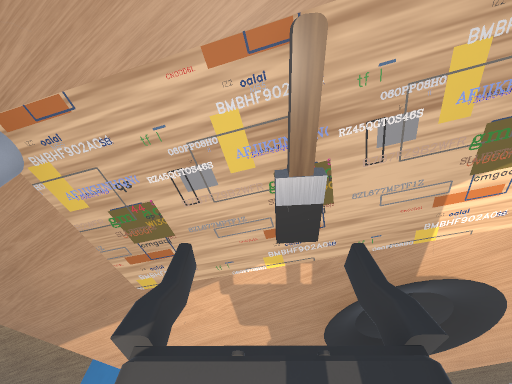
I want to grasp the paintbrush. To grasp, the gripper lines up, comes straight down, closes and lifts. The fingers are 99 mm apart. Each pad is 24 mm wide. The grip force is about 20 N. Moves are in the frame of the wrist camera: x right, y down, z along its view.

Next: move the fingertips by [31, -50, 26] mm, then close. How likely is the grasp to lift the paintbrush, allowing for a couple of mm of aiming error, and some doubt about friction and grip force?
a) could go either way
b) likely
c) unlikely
b

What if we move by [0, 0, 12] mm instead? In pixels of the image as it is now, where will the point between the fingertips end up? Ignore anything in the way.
[269, 250]

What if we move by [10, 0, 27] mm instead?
[281, 245]

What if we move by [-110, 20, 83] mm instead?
[159, 251]

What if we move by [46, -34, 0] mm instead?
[342, 202]
